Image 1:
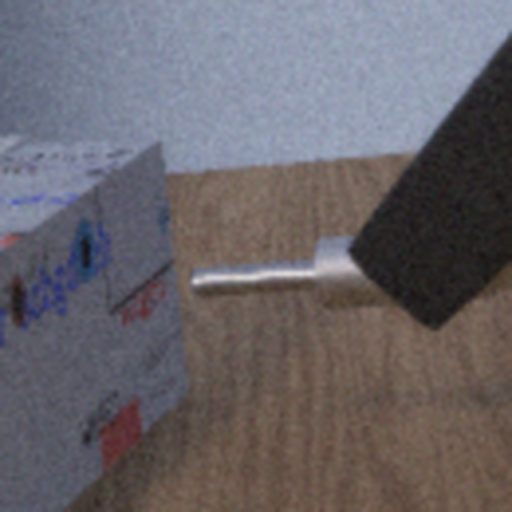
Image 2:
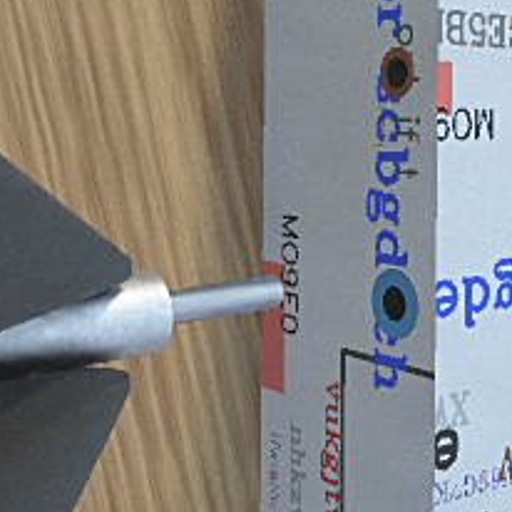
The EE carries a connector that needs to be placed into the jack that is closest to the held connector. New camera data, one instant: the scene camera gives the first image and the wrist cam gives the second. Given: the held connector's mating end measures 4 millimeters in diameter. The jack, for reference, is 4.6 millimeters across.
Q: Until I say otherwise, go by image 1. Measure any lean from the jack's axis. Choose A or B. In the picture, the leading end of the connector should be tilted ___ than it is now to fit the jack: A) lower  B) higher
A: B
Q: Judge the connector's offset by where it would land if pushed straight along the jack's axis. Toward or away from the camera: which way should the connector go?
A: Away from the camera
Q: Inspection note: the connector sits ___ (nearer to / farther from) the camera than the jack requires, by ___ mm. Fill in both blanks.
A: Nearer to, 1.5 mm
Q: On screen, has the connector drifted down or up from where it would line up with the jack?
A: Down
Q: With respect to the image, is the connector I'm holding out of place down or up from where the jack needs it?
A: down
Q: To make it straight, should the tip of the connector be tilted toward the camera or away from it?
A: The tip should be tilted 2° away from the camera.
